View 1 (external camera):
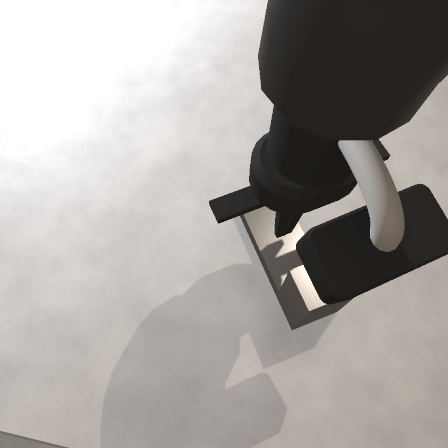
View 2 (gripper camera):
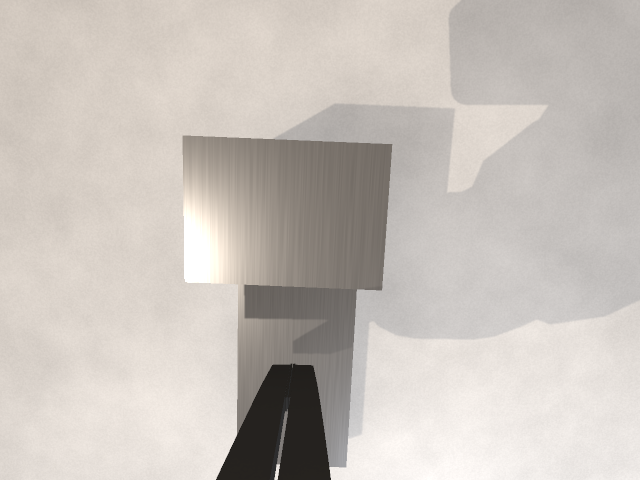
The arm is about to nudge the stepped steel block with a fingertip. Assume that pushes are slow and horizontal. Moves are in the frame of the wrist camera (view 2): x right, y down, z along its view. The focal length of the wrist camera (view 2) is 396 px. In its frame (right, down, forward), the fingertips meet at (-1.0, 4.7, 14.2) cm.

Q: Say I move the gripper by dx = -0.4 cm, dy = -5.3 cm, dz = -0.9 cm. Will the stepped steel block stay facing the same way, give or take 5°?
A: Yes

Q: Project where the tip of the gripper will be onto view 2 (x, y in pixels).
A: (277, 222)
